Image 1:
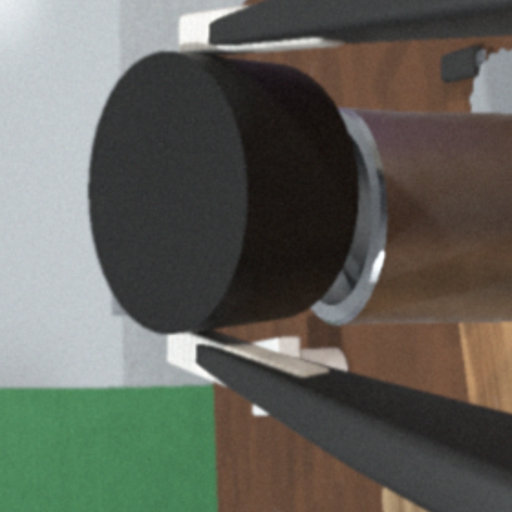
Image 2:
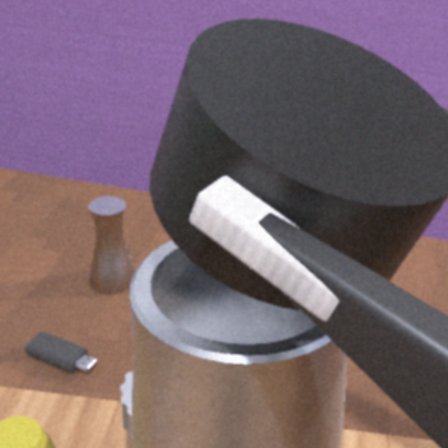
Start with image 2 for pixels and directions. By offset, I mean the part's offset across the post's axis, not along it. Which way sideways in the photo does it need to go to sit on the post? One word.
left

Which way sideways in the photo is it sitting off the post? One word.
right

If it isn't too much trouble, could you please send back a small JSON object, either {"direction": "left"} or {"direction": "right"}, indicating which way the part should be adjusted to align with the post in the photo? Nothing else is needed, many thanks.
{"direction": "left"}

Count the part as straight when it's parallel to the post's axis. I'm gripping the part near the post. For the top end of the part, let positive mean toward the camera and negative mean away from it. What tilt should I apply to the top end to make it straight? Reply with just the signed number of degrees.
-11

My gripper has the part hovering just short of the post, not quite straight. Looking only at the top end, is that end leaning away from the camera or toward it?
Toward the camera.

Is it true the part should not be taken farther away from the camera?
Yes

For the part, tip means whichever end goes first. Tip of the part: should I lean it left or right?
Right.

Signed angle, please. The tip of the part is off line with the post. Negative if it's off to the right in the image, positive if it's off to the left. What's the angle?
17°

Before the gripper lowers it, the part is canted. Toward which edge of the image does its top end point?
Right
